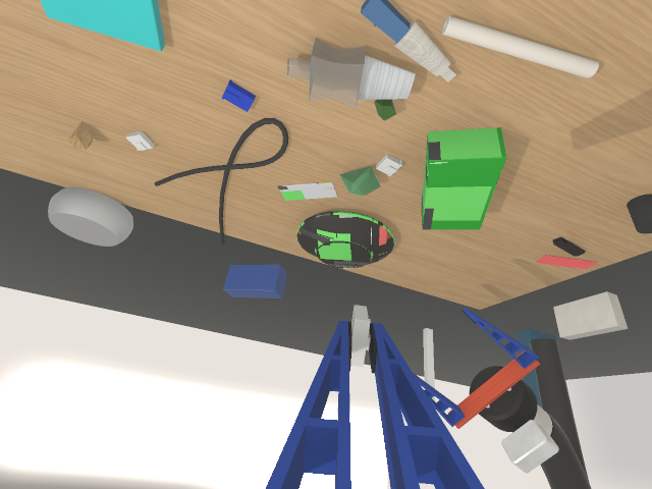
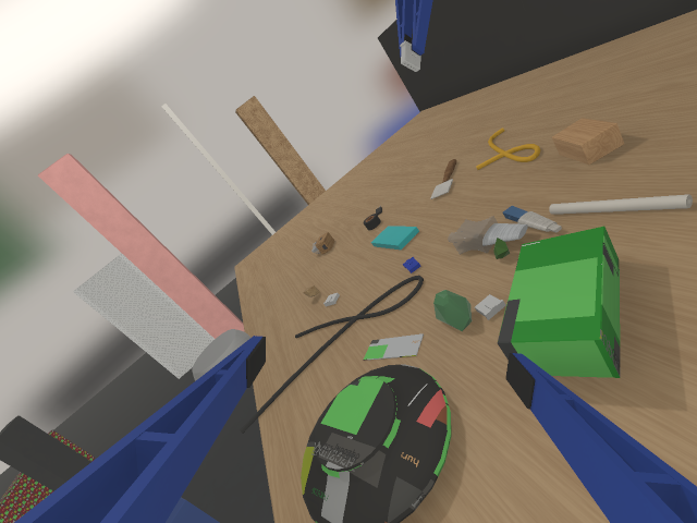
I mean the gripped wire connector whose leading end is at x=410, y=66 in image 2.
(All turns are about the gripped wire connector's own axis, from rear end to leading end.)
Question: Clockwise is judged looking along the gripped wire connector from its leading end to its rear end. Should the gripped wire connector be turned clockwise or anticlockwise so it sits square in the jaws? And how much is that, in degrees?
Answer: Clockwise, 4°
